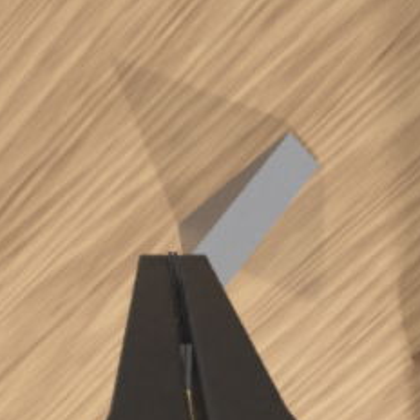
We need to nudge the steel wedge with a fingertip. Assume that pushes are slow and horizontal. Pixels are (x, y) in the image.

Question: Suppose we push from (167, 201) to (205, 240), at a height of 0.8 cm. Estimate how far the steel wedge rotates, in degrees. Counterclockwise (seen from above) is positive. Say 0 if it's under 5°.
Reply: 34
